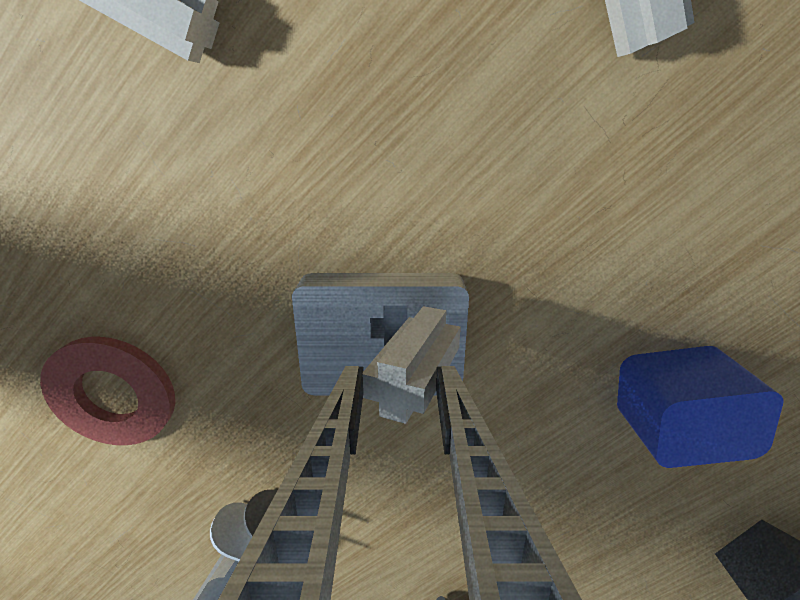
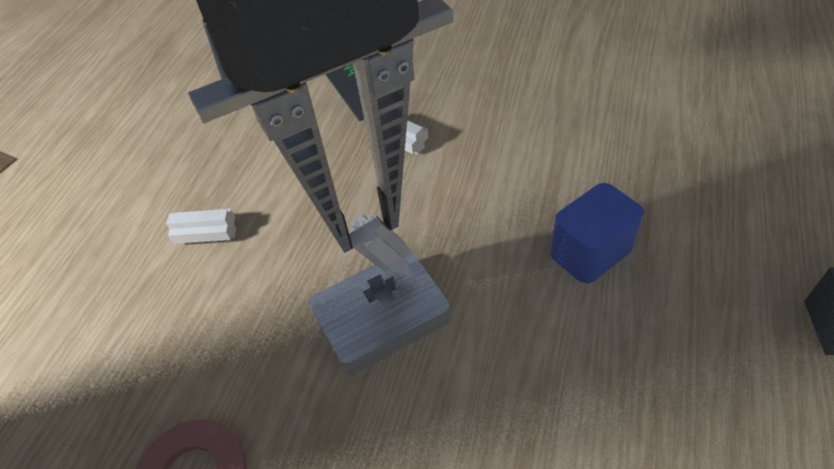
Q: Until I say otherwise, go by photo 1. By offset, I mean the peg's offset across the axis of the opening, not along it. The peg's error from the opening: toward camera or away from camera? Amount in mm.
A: Toward camera, 4.5 mm.
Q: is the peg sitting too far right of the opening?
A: yes
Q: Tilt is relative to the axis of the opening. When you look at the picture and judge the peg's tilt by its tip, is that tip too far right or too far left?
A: The tip is too far right.
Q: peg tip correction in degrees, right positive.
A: -22
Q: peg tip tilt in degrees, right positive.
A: 22
